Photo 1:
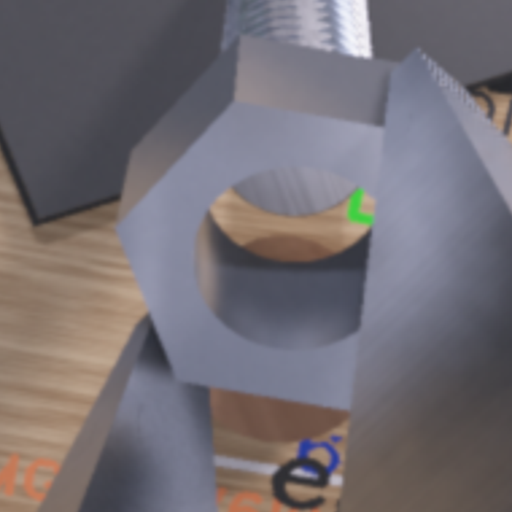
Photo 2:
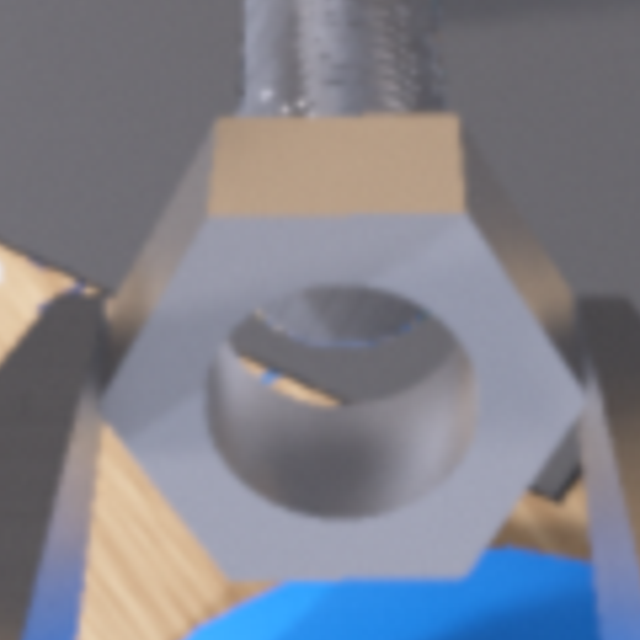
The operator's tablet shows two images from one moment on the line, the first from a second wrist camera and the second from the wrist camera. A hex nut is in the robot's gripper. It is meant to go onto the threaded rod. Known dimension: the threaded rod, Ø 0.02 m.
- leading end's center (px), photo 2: (342, 296)
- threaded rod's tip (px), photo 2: (342, 251)
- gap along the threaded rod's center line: 8 mm
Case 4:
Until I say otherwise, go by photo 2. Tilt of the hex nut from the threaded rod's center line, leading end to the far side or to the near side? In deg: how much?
0°
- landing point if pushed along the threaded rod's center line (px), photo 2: (342, 250)
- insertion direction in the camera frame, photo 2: [-0.04, -0.53, 0.85]
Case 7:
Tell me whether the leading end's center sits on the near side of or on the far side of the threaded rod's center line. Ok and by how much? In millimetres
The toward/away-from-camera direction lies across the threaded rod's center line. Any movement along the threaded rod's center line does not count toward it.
0 mm
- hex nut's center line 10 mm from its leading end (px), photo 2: (342, 358)
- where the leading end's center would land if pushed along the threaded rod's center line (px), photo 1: (295, 145)
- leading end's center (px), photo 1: (295, 178)
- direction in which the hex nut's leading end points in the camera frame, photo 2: [-0.03, -0.53, 0.85]
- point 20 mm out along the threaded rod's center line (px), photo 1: (294, 234)
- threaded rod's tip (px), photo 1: (294, 145)
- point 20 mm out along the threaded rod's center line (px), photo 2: (342, 373)
